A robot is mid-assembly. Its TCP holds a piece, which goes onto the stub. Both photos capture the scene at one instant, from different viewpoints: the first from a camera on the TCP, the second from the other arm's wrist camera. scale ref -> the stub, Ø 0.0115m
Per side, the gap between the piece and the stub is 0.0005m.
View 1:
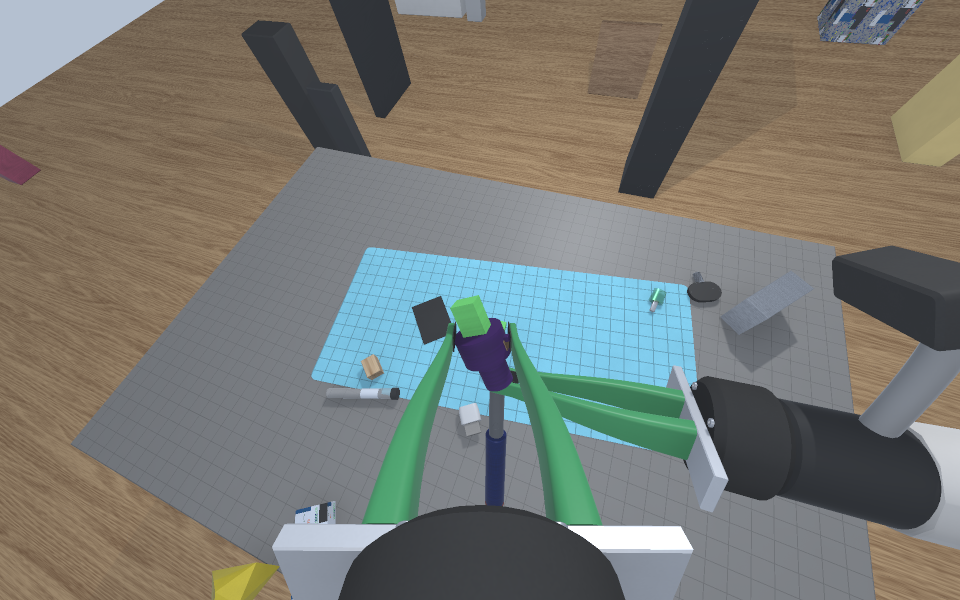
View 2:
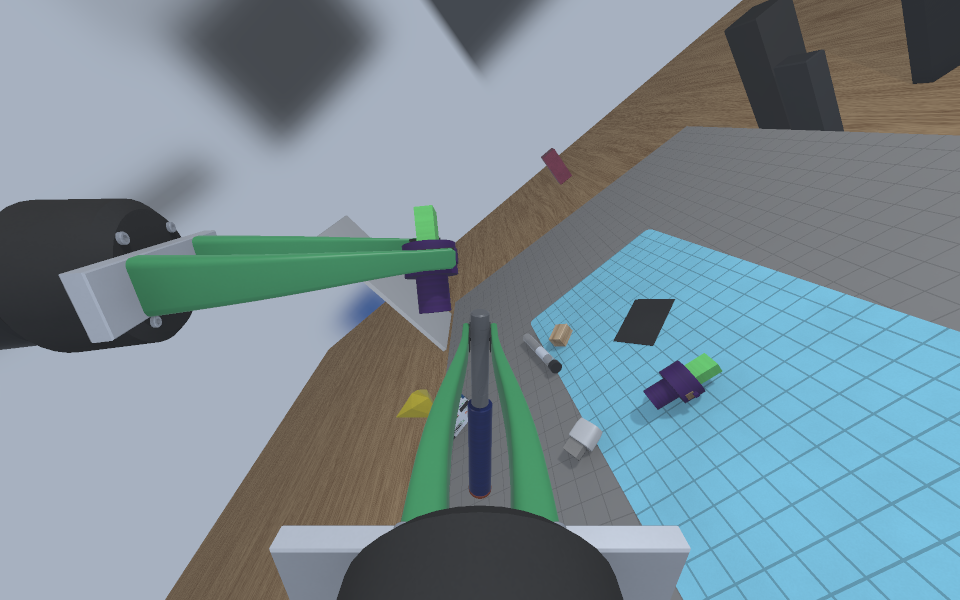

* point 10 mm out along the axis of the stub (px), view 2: [479, 296]
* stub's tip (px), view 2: [479, 311]
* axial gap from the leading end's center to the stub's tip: 3.3 mm
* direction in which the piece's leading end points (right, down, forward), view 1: [0.36, 0.87, 0.33]
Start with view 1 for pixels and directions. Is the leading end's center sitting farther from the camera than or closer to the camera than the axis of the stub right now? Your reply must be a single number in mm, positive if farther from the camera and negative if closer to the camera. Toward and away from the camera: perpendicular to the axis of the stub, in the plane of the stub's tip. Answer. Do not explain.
-26.7
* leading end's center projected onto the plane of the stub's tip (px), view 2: [435, 317]
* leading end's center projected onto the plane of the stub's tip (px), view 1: [499, 386]
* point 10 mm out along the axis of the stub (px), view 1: [498, 350]
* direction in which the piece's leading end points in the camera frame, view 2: [0.10, 1.00, 0.00]
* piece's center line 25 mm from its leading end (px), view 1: [485, 349]
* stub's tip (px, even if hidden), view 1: [497, 362]
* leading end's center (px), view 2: [435, 312]
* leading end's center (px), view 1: [499, 381]
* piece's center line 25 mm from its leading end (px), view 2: [431, 268]
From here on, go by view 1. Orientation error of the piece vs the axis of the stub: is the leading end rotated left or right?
right
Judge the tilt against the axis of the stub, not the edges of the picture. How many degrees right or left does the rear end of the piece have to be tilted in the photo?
21.1° right.
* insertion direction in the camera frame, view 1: [0.00, 0.93, 0.38]
